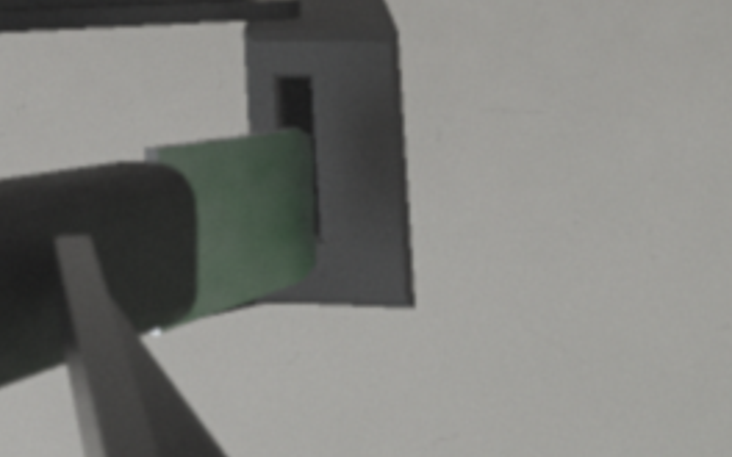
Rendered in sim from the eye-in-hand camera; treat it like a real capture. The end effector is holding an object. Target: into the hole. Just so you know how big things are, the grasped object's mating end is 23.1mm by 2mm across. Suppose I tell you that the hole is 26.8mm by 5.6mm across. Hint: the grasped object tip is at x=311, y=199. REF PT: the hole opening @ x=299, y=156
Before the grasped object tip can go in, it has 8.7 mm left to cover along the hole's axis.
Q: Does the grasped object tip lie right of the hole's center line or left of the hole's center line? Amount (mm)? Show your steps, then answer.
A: Leading end at x=311, y=199, hole at x=299, y=156
Gap along the axis ≈ 8.7 mm
Pushed straight in, it lands at x=311, y=186
Its miss has a component of 10.9 px right
Scale that way ≈ 6.0 px/mm
Offset = 10.9 / 6.0 = 1.8 mm
Answer: right, 1.8 mm

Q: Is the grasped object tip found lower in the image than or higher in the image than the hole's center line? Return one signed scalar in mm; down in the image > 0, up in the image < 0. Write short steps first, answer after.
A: Leading end at x=311, y=199, hole at x=299, y=156
Gap along the axis ≈ 8.7 mm
Pushed straight in, it lands at x=311, y=186
Its miss has a component of 29.5 px down in the image
Scale that way ≈ 5.98 px/mm
Offset = 29.5 / 5.98 = 4.9 mm
Answer: +4.9

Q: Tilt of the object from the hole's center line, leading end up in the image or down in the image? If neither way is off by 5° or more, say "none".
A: down

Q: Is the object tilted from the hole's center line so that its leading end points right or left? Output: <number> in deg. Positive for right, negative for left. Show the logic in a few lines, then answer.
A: Leading end at x=311, y=199
50 mm back along its center line: x=188, y=230
If it were straight, that would be at x=312, y=293
The difference has a component of 124.5 px left
At about 7.53 px/mm, that's 124.5 / 7.53 = 16.5 mm
Its tail end leans asin(16.5 / 50) = 19° that way, so its leading end points right
Answer: +19

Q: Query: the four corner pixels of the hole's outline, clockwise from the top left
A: x=278, y=77, x=311, y=77, x=320, y=237, x=287, y=236

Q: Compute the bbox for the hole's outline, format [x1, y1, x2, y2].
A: [278, 77, 320, 237]

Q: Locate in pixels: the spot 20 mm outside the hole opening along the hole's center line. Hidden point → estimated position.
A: x=299, y=184
